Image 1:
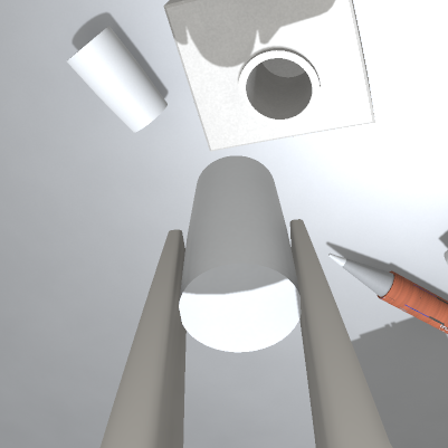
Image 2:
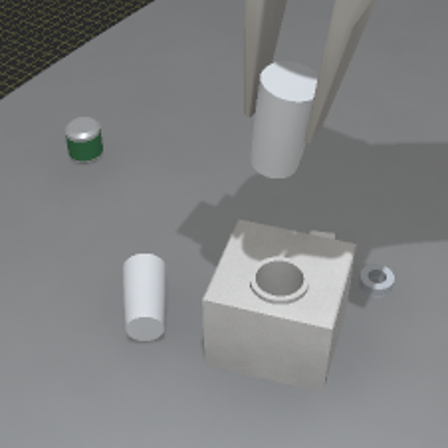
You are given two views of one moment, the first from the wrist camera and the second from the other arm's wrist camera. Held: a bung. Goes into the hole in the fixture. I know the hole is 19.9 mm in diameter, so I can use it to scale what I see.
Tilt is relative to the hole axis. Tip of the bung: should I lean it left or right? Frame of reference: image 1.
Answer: Right.
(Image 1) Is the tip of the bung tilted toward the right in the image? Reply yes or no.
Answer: no
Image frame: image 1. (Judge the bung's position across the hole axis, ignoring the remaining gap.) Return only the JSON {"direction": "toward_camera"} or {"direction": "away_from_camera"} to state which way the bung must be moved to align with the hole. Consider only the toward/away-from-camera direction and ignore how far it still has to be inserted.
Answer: {"direction": "toward_camera"}
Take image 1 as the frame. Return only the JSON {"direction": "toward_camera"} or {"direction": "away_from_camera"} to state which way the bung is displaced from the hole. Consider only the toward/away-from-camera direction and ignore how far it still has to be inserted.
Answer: {"direction": "away_from_camera"}
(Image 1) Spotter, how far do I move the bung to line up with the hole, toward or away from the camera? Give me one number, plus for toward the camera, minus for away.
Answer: +1 mm
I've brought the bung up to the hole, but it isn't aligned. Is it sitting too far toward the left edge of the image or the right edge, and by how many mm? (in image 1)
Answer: The left edge, 5 mm
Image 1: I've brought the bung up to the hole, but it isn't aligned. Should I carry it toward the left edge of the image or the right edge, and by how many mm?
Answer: The right edge, 5 mm
